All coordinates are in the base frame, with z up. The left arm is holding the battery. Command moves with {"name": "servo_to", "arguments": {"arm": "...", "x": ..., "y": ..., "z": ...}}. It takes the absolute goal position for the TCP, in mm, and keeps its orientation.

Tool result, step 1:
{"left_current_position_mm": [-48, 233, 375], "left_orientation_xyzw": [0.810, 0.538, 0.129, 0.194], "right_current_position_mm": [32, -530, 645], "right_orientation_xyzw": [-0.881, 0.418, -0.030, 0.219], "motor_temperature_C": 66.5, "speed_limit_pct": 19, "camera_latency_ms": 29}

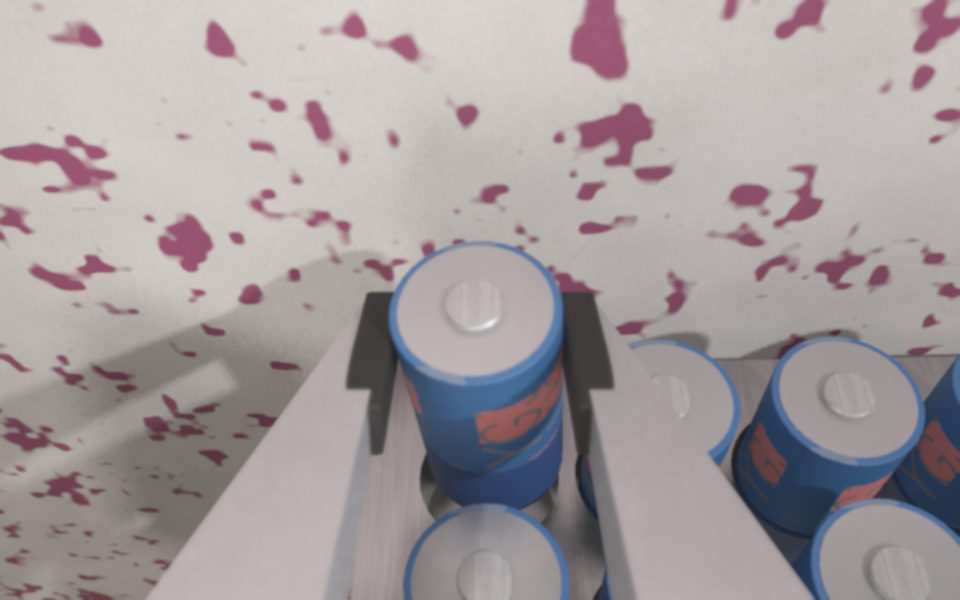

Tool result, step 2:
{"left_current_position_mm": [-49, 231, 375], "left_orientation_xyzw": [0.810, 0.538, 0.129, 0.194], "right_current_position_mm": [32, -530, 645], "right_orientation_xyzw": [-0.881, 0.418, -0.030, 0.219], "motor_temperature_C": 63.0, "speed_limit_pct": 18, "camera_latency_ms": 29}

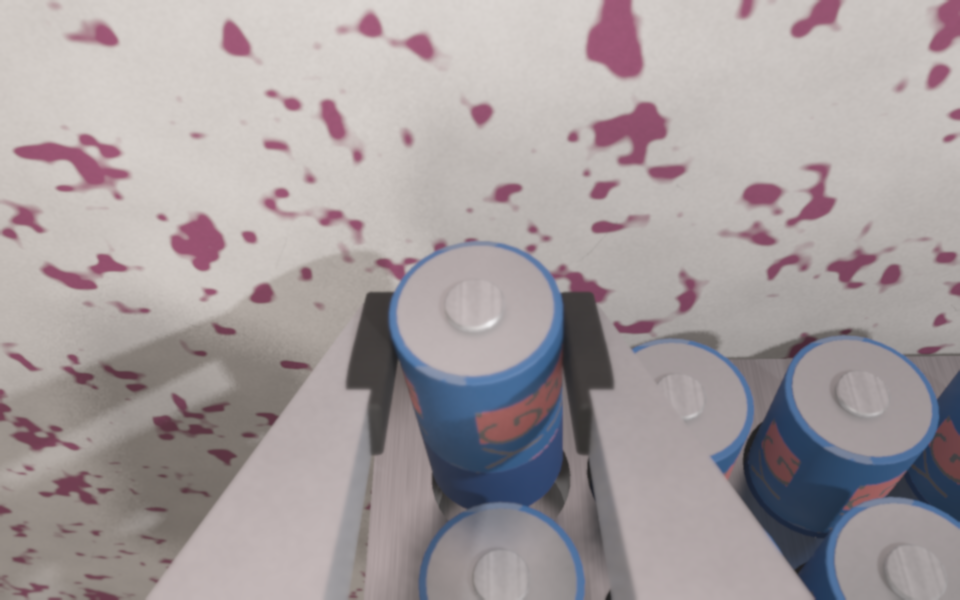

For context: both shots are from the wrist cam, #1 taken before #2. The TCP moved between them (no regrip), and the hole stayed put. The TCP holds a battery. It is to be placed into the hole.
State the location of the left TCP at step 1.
[-48, 233, 375]
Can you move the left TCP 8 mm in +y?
{"name": "servo_to", "arguments": {"arm": "left", "x": -49, "y": 239, "z": 375}}
